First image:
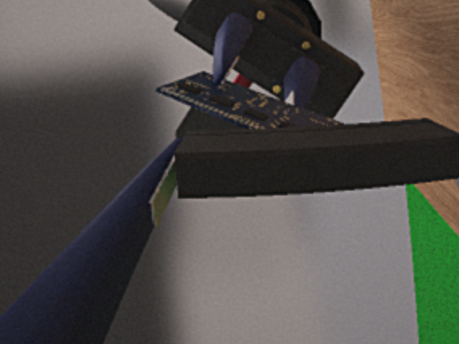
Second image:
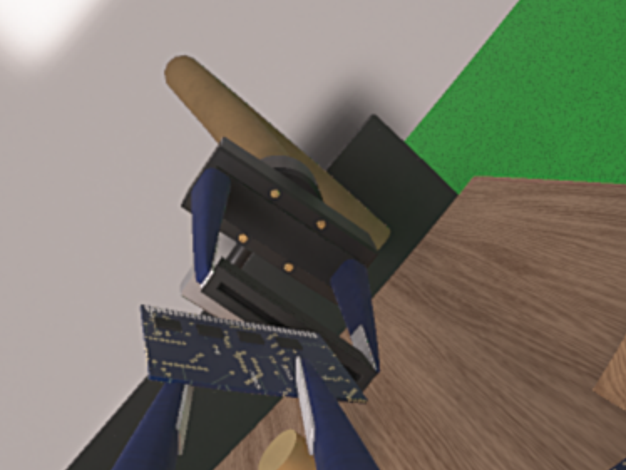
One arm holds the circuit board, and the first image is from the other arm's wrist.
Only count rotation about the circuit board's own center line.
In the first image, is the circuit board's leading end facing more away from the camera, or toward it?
Toward

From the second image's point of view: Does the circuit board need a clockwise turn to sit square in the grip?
No

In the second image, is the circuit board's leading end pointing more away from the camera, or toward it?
Away
